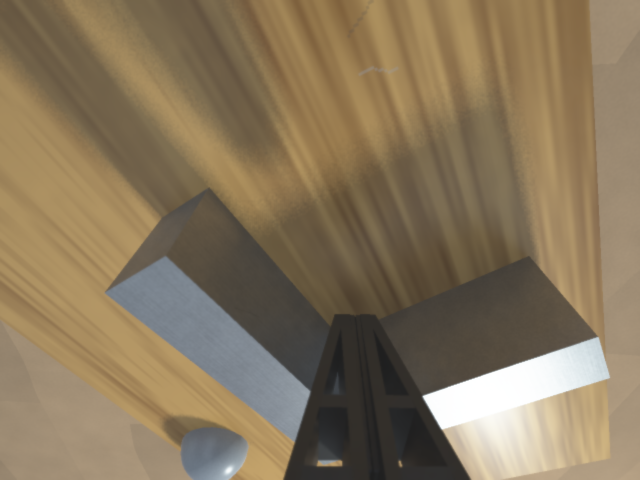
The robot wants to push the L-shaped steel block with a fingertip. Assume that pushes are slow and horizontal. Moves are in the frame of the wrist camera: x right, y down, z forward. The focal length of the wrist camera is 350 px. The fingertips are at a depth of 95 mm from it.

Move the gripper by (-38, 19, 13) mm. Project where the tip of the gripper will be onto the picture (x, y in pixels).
(225, 387)

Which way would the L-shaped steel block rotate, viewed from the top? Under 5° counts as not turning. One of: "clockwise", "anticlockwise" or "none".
anticlockwise

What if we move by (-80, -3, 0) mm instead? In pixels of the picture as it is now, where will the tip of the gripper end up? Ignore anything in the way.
(56, 324)
